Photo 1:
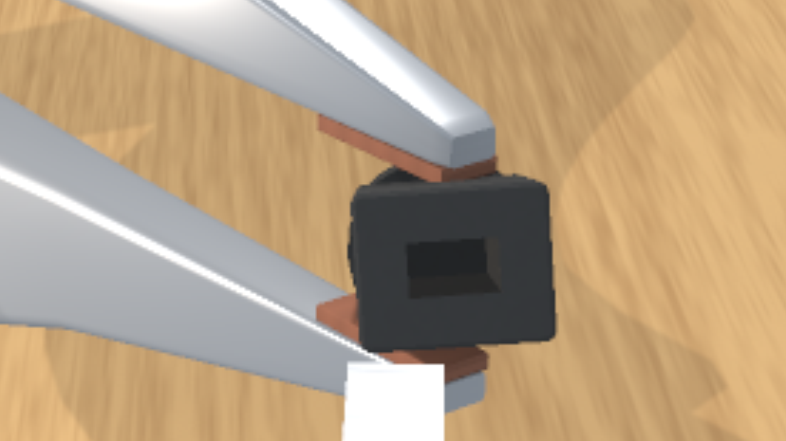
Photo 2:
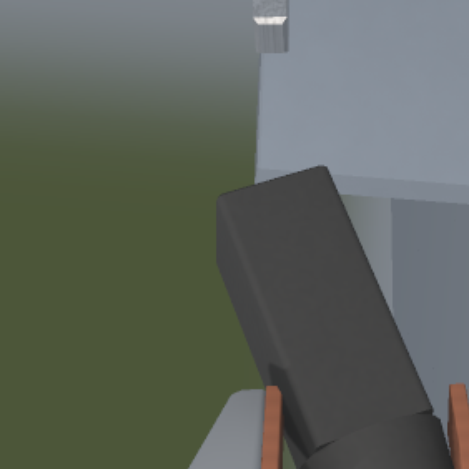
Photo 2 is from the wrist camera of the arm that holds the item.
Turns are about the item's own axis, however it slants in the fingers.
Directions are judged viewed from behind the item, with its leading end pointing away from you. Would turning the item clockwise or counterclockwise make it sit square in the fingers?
counterclockwise
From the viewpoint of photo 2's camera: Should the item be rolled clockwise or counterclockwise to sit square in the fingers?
counterclockwise
